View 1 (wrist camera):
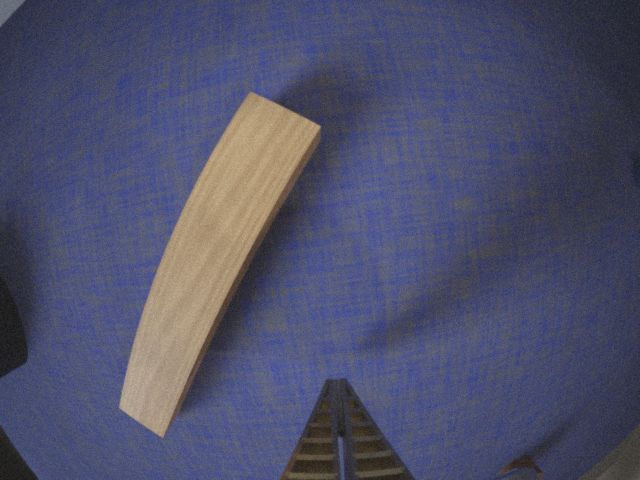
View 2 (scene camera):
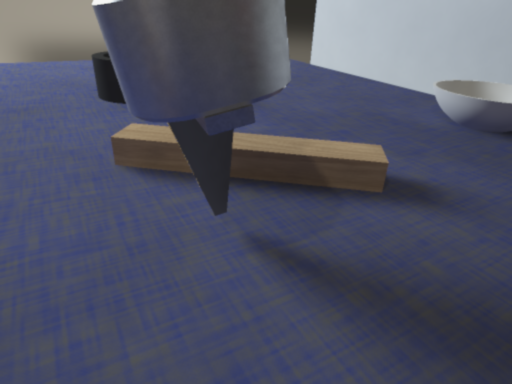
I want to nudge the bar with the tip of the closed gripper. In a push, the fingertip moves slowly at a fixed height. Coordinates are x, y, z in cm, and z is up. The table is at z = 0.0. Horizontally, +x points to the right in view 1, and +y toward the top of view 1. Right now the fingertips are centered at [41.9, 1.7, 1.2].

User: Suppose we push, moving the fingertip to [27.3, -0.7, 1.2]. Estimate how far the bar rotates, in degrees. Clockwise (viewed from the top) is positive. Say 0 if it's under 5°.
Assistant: 22

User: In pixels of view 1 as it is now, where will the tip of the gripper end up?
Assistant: [109, 384]

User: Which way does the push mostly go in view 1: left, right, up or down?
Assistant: left

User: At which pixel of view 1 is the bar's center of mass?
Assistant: [189, 300]

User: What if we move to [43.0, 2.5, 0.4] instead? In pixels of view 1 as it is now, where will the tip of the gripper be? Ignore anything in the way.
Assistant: [357, 361]

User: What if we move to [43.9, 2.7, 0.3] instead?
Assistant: [373, 356]

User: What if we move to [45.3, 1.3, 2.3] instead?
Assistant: [407, 396]

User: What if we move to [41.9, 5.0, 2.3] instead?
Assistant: [339, 334]

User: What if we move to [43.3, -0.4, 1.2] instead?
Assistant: [361, 411]
